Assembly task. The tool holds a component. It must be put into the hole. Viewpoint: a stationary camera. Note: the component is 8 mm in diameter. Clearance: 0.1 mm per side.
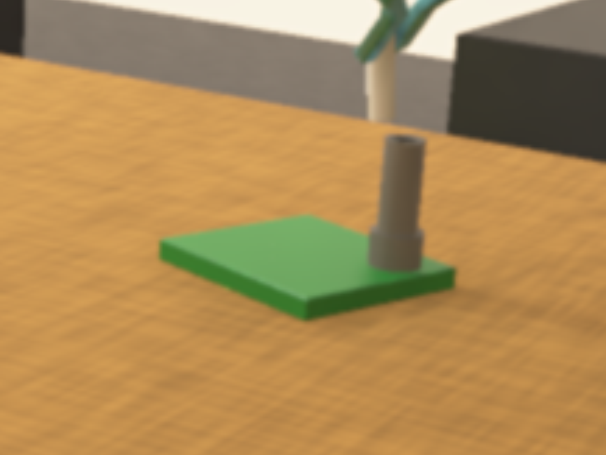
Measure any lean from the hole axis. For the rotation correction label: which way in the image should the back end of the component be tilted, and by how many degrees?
Right, 5°
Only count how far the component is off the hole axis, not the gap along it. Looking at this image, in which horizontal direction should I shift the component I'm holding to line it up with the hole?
To the right.
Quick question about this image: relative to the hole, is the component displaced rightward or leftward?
It's displaced leftward.
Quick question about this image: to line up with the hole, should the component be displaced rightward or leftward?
It should be displaced rightward.
